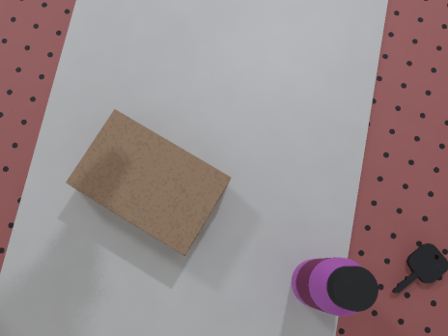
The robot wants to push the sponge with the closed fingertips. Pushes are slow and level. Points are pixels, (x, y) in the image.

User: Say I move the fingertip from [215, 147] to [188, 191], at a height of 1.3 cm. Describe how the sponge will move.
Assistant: It slides, and turns clockwise by about 25° (seen from above).
